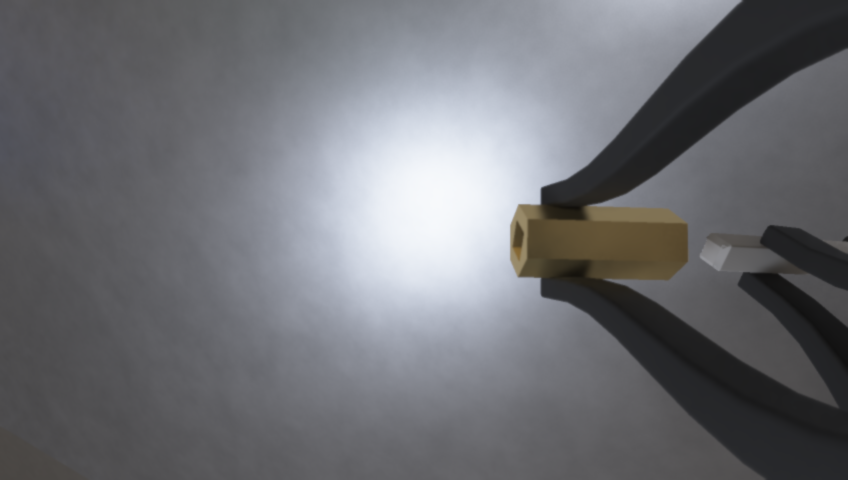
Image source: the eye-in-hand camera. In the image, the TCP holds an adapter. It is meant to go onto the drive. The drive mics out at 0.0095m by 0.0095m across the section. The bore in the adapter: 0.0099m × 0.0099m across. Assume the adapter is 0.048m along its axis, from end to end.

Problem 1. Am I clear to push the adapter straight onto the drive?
Not yet. Swing the adapter's rear end 8.9° closer to the camera, pivoting on its leading end. Shift the adapter 1.5 mm down in the image. Then guide it straight on.
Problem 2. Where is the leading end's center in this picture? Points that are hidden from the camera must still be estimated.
(669, 244)
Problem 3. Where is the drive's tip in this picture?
(710, 251)
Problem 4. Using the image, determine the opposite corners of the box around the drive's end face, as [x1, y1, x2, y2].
[697, 235, 724, 267]
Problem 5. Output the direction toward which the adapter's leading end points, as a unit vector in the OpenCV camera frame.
[1.00, 0.02, 0.07]
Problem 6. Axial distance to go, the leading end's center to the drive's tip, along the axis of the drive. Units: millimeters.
16.0 mm
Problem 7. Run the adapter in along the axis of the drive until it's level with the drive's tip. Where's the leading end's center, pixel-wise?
(711, 246)
